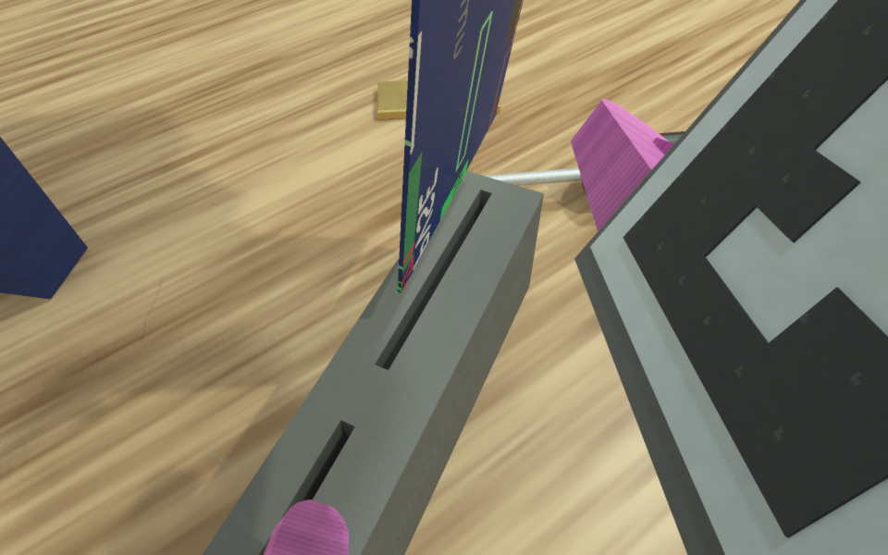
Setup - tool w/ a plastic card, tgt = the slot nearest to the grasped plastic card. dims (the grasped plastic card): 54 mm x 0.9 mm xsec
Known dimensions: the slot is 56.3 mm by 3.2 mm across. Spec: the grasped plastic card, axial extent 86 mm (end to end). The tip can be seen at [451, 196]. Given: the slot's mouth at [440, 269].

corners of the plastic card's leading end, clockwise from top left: [489, 119], [493, 121], [404, 288], [400, 286]
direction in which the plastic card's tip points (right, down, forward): [-0.09, 0.47, 0.88]
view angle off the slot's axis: 39 deg
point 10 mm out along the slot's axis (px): [438, 240]
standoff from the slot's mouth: 13.5 mm
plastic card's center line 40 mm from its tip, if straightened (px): [447, 23]
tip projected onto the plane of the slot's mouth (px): [451, 236]
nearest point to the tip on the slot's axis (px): [438, 229]
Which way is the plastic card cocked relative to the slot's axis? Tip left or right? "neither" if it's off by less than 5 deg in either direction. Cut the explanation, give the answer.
left
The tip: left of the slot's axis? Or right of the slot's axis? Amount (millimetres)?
right, 3.0 mm
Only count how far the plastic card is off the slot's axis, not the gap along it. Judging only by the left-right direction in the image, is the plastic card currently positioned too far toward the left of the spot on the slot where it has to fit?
No
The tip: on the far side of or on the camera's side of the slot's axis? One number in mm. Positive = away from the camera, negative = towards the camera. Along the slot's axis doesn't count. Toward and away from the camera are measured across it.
+10.0
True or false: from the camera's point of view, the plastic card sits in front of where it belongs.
False
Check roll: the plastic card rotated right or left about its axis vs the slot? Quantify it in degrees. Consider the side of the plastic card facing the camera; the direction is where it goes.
right, 2 deg
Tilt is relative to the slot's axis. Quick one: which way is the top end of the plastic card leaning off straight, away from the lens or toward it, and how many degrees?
Toward the lens, 10°
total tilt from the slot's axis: 12 deg
